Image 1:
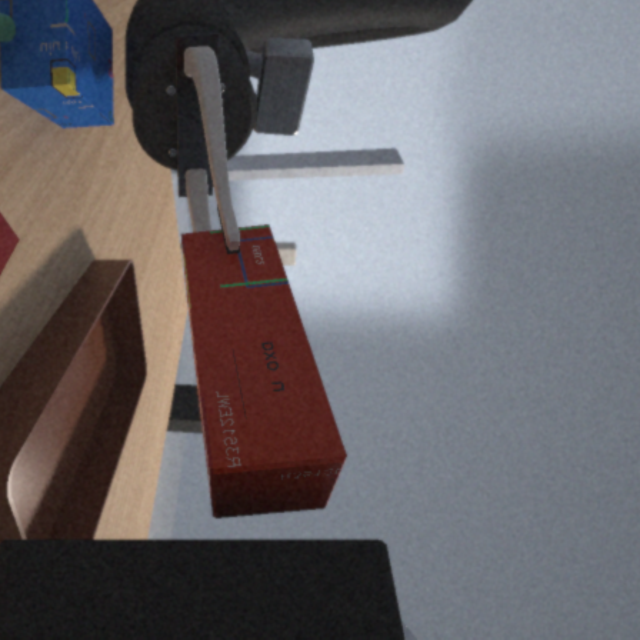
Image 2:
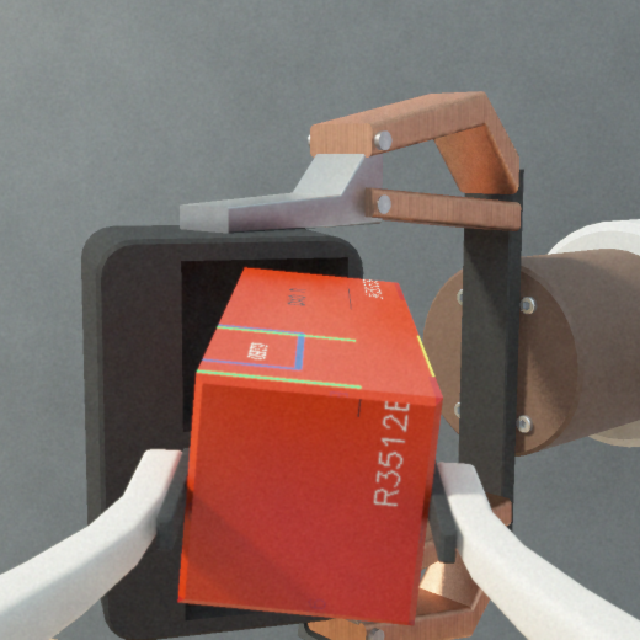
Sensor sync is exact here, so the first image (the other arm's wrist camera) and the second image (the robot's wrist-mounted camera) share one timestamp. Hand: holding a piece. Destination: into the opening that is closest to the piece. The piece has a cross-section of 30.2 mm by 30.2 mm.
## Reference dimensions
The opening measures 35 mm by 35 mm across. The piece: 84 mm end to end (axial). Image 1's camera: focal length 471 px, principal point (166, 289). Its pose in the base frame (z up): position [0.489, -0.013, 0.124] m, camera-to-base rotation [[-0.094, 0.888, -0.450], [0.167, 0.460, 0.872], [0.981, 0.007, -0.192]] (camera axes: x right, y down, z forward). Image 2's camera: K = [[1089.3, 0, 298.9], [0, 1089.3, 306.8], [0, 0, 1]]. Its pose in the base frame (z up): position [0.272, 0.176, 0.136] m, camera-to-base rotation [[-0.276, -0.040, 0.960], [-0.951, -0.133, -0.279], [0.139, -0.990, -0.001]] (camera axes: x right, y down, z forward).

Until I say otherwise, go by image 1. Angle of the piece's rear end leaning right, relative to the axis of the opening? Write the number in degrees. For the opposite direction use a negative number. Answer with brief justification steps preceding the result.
Tip at (274, 493)
50 mm back along its center line: (239, 331)
If it were straight, that would be at (255, 305)
The difference has a component of 18.5 px left
At about 3.35 px/mm, that's 18.5 / 3.35 = 5.5 mm
Its rear end leans asin(5.5 / 50) = 6° that way, so its tip points right
Final answer: -6
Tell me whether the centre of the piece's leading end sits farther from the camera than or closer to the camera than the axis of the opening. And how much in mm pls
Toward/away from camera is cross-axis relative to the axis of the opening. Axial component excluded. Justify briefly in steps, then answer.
Image 1: tip at (274, 493), opening at (270, 539)
Image 2: tip at (314, 349), opening at (266, 344)
Let g be the gap along the axis, d the offset away from image 1's camera, and s the offset to the right in image 1
s ≈ 1.8 mm
In image 1 it looks 9.8 mm out along the axis: 1.0 g = 9.8
In image 2 it looks 8.2 mm out along the axis: 0.29 g - 0.87 d - 0.41 s = 8.2
Solving: g = 9.8 mm, d = -7.0 mm
Final answer: 7.0 mm closer
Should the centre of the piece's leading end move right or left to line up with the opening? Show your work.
Tip at (274, 493), opening at (270, 539)
Gap along the axis ≈ 9.8 mm
Pushed straight in, it lands at (278, 539)
Its miss has a component of 7.7 px right
Scale that way ≈ 4.3 px/mm
Offset = 7.7 / 4.3 = 1.8 mm
Final answer: Left
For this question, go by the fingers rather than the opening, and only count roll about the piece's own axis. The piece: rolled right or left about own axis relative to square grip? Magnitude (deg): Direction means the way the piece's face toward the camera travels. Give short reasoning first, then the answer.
Across its tip, its midline runs from (215, 498) to (333, 487)
Square in the fingers, that would run from (215, 497) to (332, 489)
So it's rolled about 3° left
Final answer: 3° left
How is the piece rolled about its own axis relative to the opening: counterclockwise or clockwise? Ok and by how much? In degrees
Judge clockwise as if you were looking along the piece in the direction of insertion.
5° clockwise
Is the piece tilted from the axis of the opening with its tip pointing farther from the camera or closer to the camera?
Closer
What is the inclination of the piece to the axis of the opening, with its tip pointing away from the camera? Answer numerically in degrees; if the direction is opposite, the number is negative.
-16
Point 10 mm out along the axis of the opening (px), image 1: (266, 494)
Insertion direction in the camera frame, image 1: [0.00, 0.88, -0.47]
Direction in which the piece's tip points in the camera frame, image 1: [0.05, 0.71, -0.70]
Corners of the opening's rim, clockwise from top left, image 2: (181, 261), (348, 257), (347, 421), (183, 432)
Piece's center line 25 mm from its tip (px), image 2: (312, 381)
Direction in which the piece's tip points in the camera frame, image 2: [0.02, -0.19, 0.98]
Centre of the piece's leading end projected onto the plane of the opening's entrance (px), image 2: (301, 340)
